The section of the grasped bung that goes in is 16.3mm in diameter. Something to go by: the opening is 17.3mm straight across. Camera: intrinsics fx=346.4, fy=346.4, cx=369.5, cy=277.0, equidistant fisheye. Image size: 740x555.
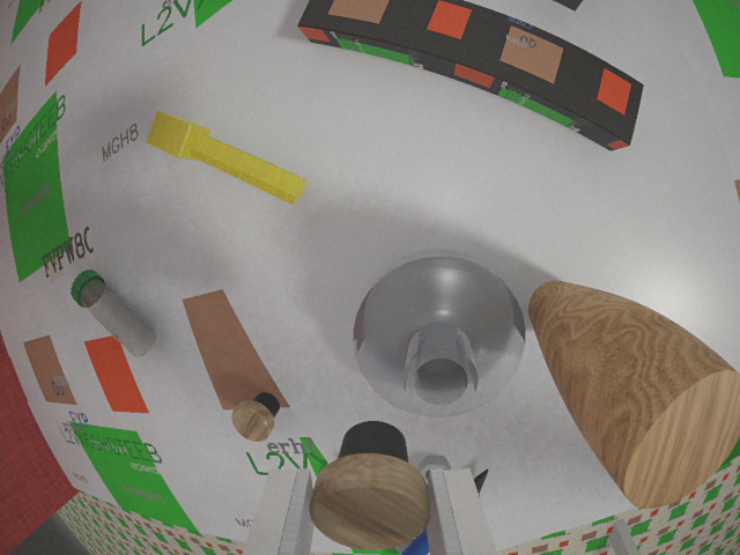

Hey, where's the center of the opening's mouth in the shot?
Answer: (440, 382)
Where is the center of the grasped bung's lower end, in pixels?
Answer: (374, 445)
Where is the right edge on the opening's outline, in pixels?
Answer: (467, 384)
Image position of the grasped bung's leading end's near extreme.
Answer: (376, 420)
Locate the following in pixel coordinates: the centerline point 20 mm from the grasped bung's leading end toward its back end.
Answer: (369, 508)
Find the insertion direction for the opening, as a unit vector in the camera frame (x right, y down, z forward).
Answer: [0.18, -0.20, 0.96]
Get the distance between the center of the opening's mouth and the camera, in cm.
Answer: 11.2 cm
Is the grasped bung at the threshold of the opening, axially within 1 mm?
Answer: No
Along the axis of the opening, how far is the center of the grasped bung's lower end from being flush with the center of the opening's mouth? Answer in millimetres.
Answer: 33 mm
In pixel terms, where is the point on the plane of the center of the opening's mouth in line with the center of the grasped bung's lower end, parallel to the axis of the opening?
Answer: (391, 382)
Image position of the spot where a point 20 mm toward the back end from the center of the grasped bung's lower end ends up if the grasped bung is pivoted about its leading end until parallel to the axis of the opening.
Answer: (357, 506)
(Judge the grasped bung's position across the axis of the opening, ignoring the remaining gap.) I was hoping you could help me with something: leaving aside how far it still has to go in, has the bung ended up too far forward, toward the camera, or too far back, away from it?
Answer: back
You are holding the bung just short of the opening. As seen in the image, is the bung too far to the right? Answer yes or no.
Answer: No
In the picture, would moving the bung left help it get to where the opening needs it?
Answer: No
